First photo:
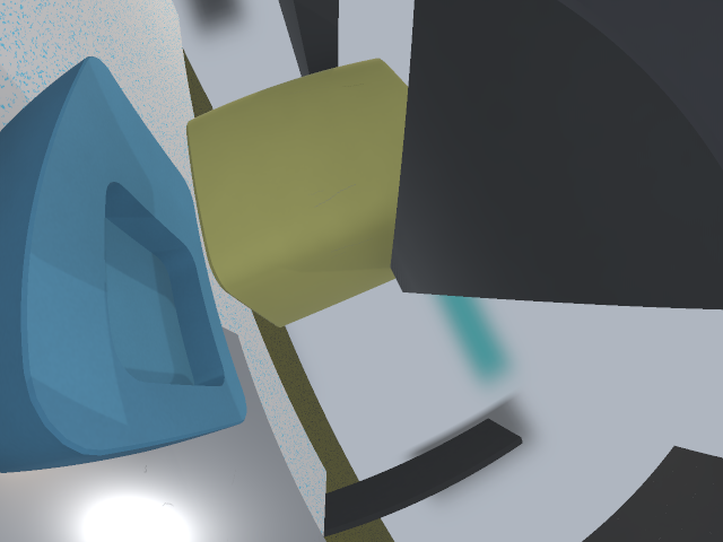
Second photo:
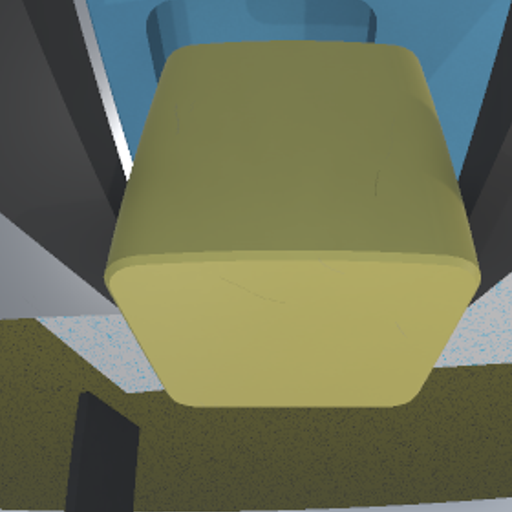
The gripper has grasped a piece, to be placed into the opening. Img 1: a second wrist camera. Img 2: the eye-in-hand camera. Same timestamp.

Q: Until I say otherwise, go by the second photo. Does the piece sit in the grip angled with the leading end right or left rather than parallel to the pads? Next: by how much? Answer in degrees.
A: 0°

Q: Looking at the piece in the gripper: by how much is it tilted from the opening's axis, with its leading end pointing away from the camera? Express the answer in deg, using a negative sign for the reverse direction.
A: 0

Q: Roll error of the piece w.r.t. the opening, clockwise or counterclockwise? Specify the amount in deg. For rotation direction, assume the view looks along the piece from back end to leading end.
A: counterclockwise, 1°

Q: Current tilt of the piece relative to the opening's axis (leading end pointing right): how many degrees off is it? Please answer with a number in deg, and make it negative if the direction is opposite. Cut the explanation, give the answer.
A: 0

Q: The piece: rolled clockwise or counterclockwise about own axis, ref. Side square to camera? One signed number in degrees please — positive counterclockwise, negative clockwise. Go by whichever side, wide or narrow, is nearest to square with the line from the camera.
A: 0
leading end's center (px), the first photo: (231, 232)
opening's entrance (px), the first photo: (166, 292)
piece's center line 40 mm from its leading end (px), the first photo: (393, 169)
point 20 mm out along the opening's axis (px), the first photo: (240, 259)
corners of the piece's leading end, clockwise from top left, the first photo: (185, 118), (240, 209), (279, 328), (213, 282)
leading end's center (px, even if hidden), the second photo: (292, 135)
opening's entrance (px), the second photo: (262, 85)
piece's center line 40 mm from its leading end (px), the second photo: (292, 323)
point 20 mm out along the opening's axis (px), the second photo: (258, 142)
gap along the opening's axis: 20.2 mm
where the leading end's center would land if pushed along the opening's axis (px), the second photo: (292, 78)
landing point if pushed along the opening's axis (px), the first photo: (158, 267)
